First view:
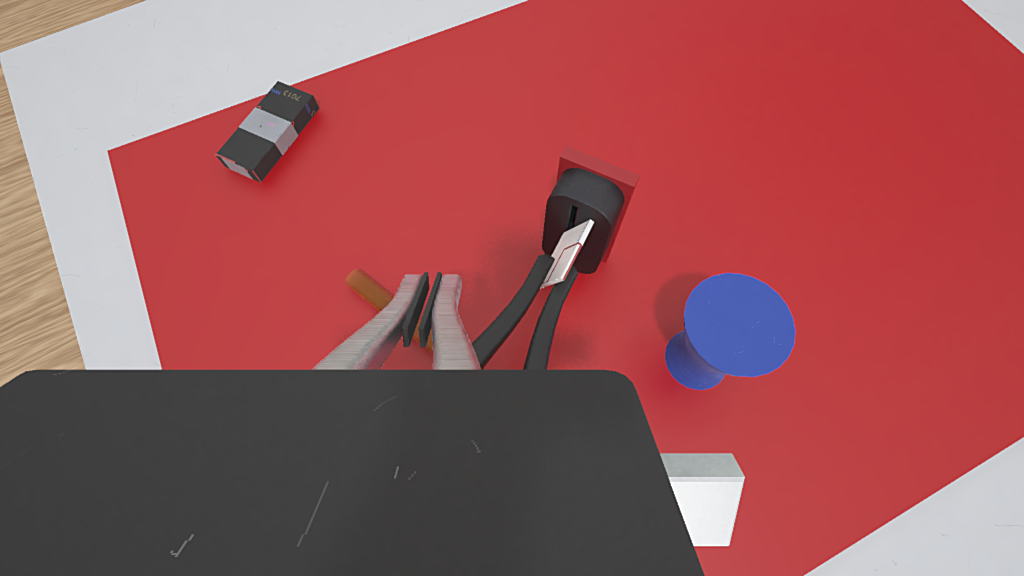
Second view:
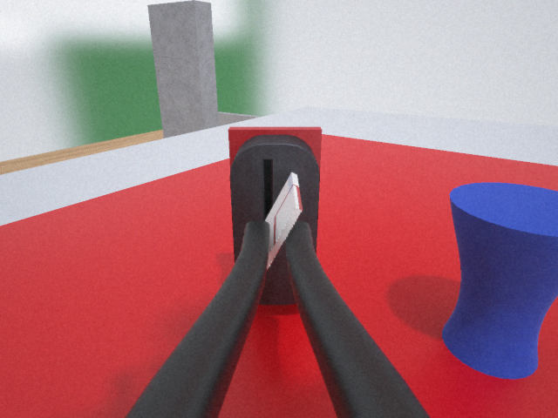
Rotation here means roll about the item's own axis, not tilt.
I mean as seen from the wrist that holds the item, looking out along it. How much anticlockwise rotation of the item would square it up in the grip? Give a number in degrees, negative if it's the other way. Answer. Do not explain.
27
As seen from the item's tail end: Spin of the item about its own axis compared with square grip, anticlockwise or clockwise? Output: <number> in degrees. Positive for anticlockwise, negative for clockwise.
-27
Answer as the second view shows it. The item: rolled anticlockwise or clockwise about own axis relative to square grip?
Clockwise
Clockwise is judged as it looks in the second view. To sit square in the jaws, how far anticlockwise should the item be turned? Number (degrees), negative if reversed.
27
